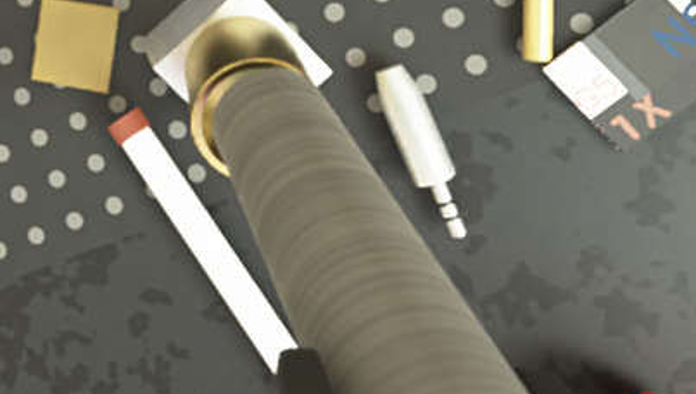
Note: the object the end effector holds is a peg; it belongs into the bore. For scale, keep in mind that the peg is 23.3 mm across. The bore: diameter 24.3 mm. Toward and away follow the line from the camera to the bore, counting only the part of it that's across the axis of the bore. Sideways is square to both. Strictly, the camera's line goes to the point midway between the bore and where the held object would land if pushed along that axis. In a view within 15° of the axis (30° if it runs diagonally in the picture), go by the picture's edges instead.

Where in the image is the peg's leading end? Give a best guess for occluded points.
[265, 114]

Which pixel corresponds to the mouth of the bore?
[259, 122]

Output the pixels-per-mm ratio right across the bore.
4.8

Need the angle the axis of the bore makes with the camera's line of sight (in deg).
24°

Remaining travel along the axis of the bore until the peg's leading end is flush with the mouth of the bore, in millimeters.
4.7 mm

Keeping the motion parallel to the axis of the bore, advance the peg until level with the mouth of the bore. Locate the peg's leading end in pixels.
[262, 106]

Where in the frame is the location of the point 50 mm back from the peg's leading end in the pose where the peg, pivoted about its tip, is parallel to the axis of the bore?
[311, 242]

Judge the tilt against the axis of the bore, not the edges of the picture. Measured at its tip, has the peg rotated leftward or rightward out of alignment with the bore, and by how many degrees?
Leftward, 5°

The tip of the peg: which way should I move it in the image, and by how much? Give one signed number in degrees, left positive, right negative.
-5°

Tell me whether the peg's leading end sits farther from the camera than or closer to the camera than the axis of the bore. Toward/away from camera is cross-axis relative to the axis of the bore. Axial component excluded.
Closer

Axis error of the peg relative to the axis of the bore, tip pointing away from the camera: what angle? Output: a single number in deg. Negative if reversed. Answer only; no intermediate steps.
-10

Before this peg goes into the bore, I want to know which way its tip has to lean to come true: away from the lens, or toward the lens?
Away from the lens
